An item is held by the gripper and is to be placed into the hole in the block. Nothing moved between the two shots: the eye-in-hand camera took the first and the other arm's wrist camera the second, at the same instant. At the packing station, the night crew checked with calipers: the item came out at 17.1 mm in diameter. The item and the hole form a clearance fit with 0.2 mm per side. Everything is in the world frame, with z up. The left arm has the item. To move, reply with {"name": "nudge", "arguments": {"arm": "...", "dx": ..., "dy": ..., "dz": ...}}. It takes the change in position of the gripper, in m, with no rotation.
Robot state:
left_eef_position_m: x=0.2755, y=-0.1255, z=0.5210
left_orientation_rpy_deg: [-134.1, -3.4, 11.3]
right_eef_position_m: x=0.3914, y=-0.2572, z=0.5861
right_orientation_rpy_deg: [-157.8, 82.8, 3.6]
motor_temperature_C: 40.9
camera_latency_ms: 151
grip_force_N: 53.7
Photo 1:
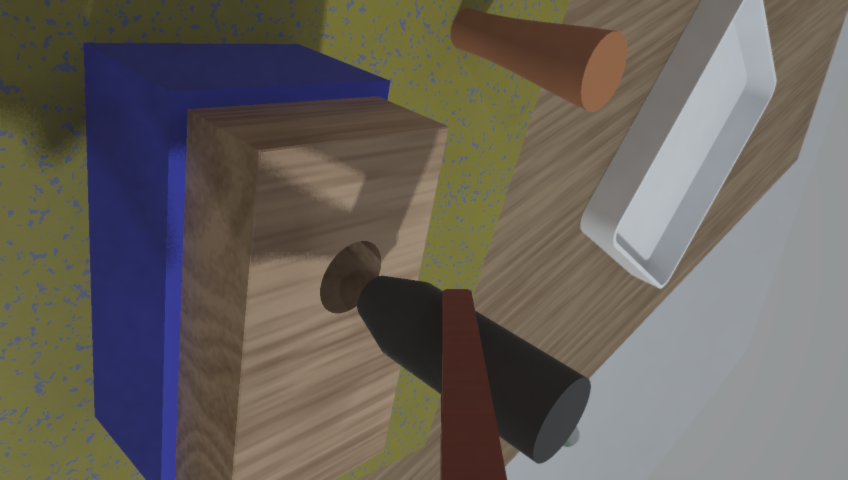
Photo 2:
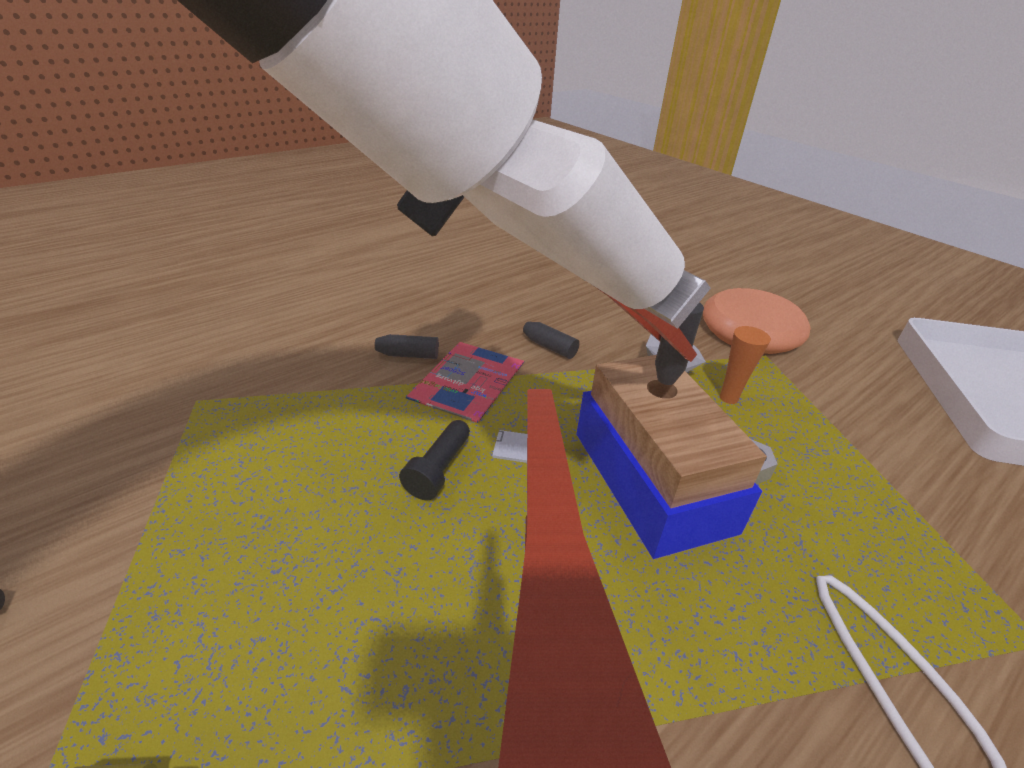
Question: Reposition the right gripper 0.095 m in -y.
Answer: {"name": "nudge", "arguments": {"arm": "right", "dx": 0.0000, "dy": -0.0950, "dz": 0.0000}}
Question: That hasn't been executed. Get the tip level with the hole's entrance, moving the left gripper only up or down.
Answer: {"name": "nudge", "arguments": {"arm": "left", "dx": 0.0000, "dy": 0.0000, "dz": -0.0074}}
